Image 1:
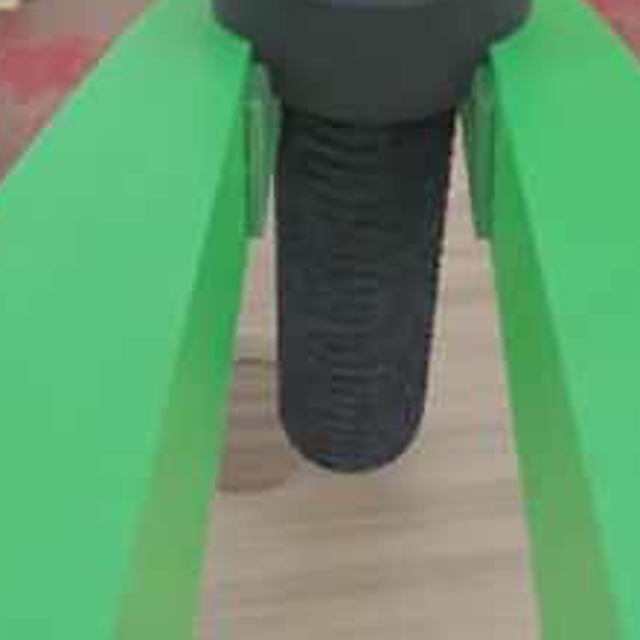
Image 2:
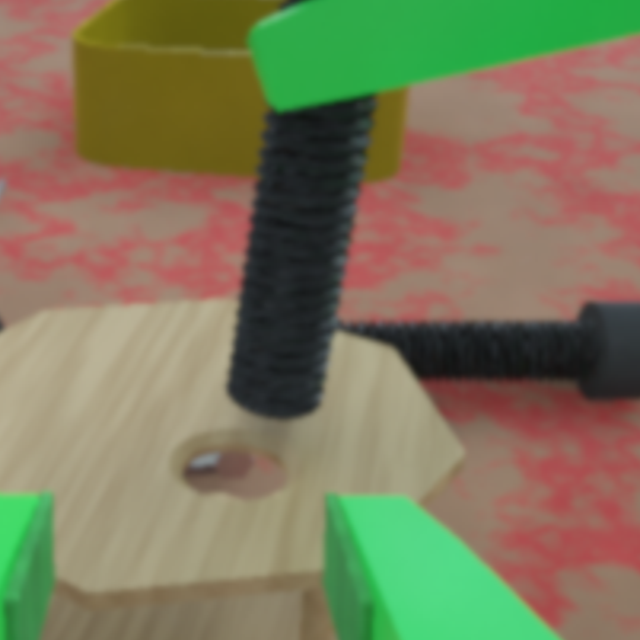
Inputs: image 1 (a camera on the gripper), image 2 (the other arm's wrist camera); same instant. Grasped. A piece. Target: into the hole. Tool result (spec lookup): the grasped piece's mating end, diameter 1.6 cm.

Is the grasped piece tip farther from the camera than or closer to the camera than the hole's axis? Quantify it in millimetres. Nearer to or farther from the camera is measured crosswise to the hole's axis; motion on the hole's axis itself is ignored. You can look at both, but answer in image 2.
farther, 10.6 mm
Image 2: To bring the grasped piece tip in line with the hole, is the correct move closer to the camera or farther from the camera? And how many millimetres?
closer, 10.6 mm
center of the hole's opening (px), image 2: [235, 463]
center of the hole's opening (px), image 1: [245, 415]
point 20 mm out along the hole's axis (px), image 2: [239, 346]
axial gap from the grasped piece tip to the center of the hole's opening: 6.0 mm
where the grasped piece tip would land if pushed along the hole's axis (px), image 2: [271, 429]
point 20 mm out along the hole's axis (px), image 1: [236, 303]
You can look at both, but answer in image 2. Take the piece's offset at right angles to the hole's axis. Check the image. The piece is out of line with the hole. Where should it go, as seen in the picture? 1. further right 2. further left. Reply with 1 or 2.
2
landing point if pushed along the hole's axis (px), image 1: [351, 437]
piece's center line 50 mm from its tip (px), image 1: [365, 113]
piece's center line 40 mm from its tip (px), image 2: [313, 153]
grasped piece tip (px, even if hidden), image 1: [351, 404]
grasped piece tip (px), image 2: [273, 396]
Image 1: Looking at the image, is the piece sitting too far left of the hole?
No
